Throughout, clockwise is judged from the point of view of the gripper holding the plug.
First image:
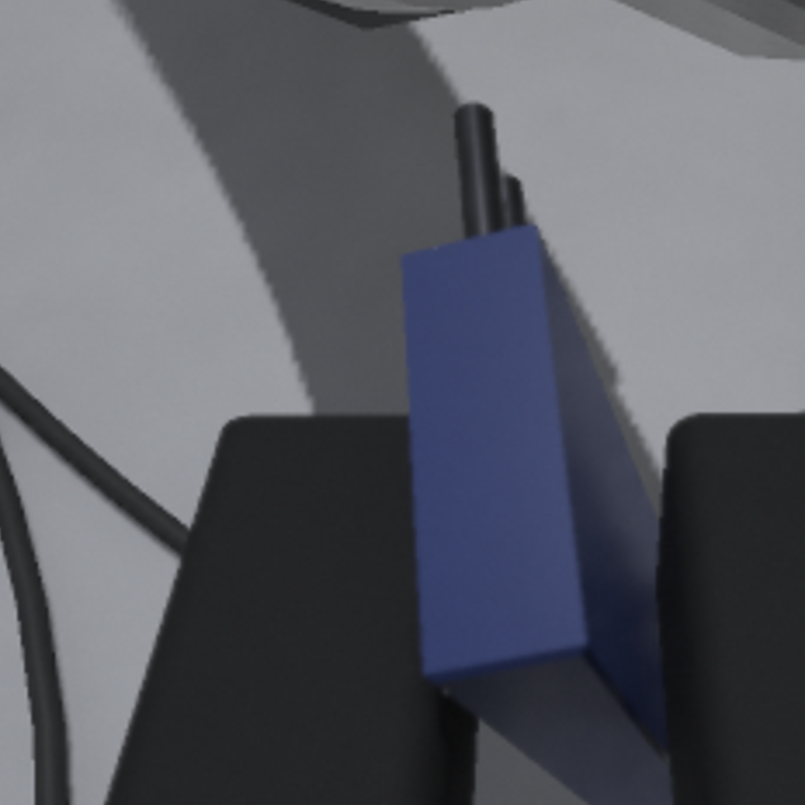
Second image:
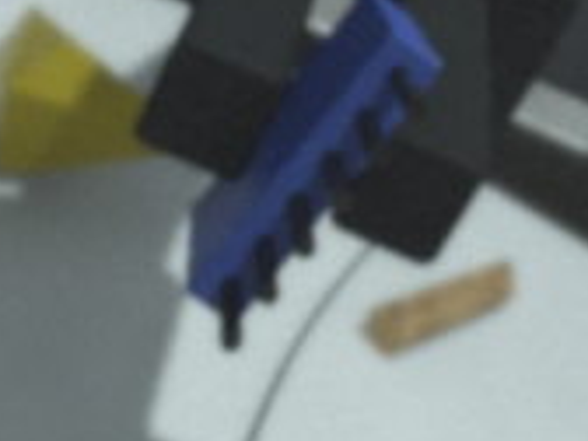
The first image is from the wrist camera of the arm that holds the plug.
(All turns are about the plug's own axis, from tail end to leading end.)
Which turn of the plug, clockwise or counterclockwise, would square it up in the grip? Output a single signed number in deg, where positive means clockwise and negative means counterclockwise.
13
